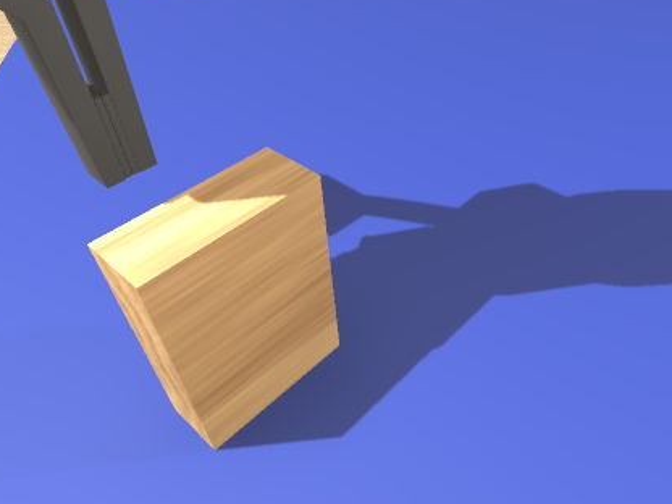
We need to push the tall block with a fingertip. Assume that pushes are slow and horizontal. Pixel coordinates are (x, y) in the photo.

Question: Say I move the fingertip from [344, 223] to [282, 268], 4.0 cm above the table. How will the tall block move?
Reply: It slides along with almost no turn.
